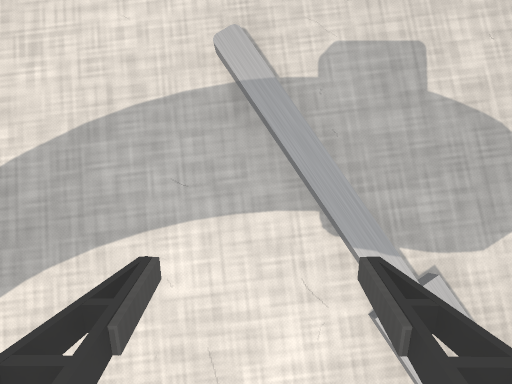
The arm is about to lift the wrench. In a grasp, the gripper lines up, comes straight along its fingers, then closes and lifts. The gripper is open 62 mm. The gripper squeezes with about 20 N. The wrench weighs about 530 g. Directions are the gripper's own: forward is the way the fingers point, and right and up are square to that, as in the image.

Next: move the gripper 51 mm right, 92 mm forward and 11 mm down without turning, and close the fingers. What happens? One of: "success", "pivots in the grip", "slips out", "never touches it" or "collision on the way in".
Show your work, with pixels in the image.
Open fingertips: (292, 204) and (397, 204)
Their height above the table: 10 mm
Way in: clear.
The fingers overlap it by 4 mm from their tips.
They meet a corner or a slope.
That's too steep for friction to hold.
Answer: slips out

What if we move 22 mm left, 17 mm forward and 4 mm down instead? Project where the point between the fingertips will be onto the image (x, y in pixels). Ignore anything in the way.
(198, 254)

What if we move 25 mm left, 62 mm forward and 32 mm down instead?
(211, 261)

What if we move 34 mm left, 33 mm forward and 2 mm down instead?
(176, 230)

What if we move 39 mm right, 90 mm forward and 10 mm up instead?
(326, 171)

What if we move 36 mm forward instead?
(259, 223)

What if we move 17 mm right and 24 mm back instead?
(330, 317)

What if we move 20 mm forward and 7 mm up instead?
(259, 223)
